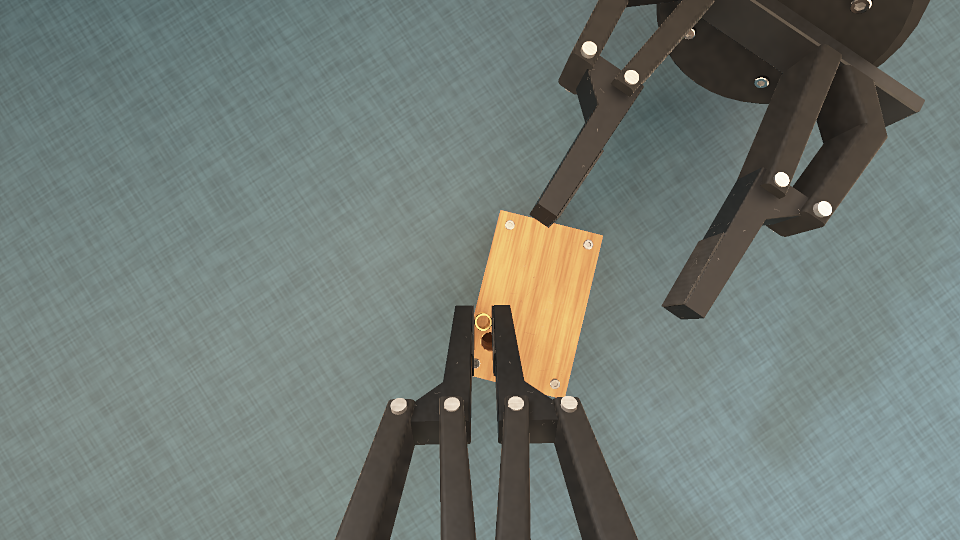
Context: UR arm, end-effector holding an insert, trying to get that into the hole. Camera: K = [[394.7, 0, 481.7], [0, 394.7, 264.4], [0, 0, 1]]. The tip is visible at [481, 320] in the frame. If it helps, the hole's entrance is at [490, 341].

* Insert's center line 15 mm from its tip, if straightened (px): [481, 323]
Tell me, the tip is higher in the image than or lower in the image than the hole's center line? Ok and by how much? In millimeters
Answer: Higher, 9.1 mm
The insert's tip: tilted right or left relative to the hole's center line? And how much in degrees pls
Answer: Left, 2.0°
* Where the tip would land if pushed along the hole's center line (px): [481, 319]
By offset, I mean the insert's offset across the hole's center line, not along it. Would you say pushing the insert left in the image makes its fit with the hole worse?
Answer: Yes
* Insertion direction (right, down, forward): [0.00, 0.06, 1.00]
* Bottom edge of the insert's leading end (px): [481, 328]
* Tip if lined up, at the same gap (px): [490, 342]
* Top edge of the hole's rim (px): [490, 332]
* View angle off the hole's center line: 7.7°
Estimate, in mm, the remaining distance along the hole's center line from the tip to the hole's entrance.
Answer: Hard to tell from nearly end-on: roughly 0 to 7 mm. A look from the side would settle it.
